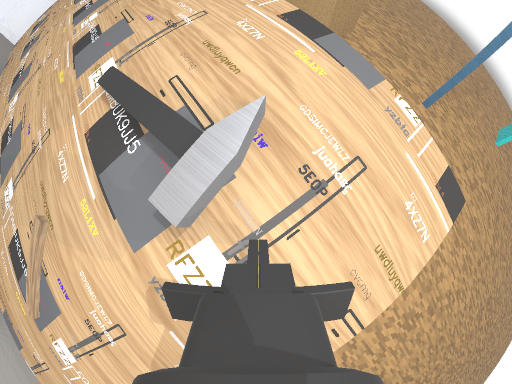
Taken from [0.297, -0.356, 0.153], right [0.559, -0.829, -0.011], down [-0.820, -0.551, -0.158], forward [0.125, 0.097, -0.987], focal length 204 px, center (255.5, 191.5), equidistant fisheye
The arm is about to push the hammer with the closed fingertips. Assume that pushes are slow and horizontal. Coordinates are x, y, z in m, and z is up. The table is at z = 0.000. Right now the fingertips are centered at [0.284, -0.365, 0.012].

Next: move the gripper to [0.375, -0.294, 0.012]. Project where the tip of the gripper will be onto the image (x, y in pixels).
[248, 98]

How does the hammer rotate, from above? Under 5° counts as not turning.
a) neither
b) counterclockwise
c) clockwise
b

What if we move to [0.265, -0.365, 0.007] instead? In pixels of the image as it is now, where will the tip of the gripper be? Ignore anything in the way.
[243, 267]

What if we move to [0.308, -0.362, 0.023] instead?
[276, 215]

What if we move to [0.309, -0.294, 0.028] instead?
[191, 154]

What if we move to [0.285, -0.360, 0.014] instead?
[253, 241]

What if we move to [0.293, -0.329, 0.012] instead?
[223, 206]

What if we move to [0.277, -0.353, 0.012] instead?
[238, 245]
